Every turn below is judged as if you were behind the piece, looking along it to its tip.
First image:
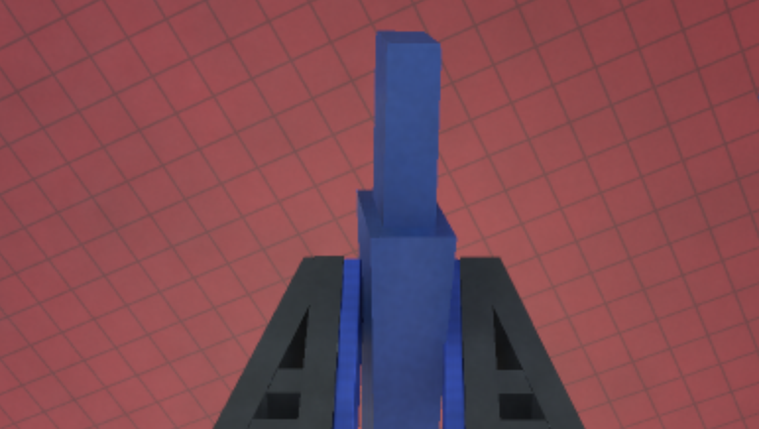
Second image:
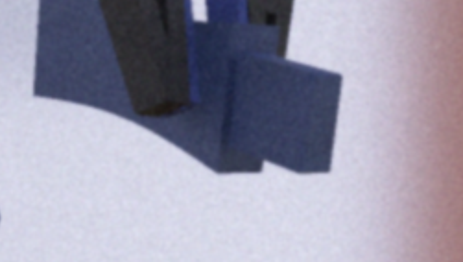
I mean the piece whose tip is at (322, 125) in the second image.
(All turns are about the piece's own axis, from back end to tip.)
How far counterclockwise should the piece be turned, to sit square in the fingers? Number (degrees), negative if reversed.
6
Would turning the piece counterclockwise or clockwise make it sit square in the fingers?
Counterclockwise
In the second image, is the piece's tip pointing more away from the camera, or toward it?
Toward
